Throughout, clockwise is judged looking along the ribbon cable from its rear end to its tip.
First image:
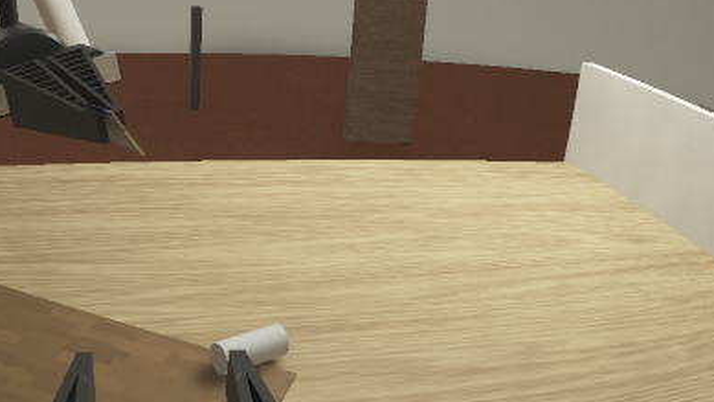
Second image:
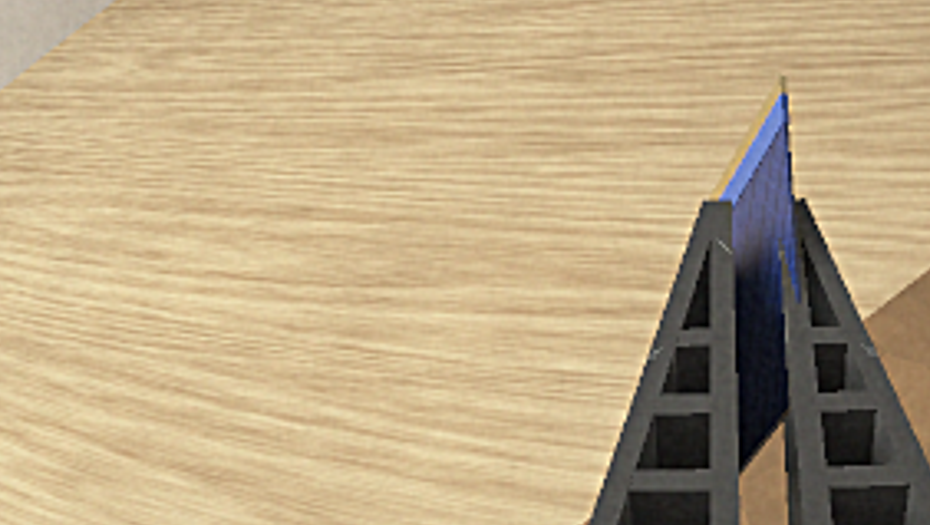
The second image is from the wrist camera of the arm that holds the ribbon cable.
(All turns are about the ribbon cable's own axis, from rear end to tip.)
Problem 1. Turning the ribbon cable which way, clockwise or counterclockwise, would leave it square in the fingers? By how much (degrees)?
Counterclockwise, 24 deg
